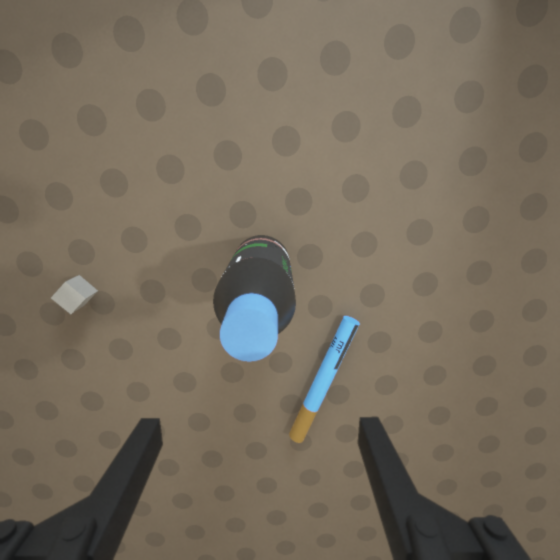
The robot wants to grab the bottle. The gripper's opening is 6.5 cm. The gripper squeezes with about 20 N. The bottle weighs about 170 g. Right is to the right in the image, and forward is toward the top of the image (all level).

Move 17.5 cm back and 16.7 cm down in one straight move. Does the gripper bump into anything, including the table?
No
